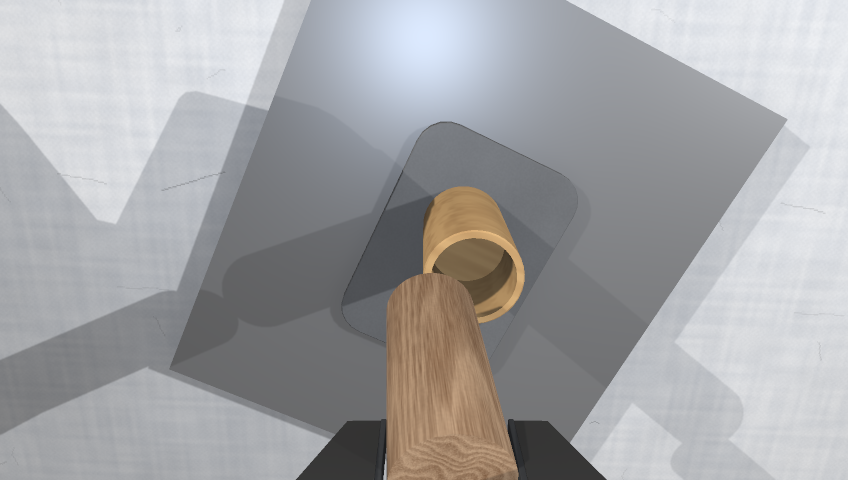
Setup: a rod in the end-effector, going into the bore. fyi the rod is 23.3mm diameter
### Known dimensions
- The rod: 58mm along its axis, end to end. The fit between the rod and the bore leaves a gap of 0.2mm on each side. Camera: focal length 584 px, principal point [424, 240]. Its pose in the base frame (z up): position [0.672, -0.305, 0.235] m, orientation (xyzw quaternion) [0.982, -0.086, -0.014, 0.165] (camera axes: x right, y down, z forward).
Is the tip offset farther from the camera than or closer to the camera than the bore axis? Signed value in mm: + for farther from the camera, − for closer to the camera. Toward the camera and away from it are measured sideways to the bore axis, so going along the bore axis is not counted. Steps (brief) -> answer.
Tip at [430, 311], bore at [473, 278]
Gap along the axis ≈ 6.9 mm
Pushed straight in, it lands at [429, 301]
Its miss has a component of 17.2 px farther from the camera
Scale that way ≈ 3.33 px/mm
Offset = 17.2 / 3.33 = 5.2 mm
Answer: +5.2

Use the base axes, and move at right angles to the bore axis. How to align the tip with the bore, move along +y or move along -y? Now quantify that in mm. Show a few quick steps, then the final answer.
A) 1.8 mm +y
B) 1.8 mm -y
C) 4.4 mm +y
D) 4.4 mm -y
Move right ≈ 12.7 mm, along [1.00, -0.06, 0.00]
Move farther from the camera ≈ -5.2 mm, along [-0.06, -1.00, 0.00]
y: 12.7 × -0.06 + -5.2 × -1.0 = 4.4 mm
Answer: C

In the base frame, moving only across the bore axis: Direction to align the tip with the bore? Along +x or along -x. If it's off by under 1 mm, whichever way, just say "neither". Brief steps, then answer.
Move right ≈ 12.7 mm, along [1.00, -0.06, 0.00]
Move farther from the camera ≈ -5.2 mm, along [-0.06, -1.00, 0.00]
x: 12.7 × 1.0 + -5.2 × -0.06 = 13.0 mm
Answer: +x

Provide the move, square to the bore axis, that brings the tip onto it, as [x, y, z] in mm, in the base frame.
[12.9, 4.4, 0.0]

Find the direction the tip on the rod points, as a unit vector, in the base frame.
[-0.04, 0.10, -0.99]

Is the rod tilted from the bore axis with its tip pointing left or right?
left

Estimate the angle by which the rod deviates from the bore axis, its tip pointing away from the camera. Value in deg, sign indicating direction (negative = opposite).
-5

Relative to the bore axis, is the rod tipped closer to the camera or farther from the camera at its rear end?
farther

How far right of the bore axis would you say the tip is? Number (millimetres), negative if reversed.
-12.7
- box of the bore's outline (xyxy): [430, 238, 516, 317]
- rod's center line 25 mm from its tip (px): [437, 369]
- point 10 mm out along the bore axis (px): [477, 294]
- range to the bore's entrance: 16.1 cm
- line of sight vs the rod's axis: 31 degrees
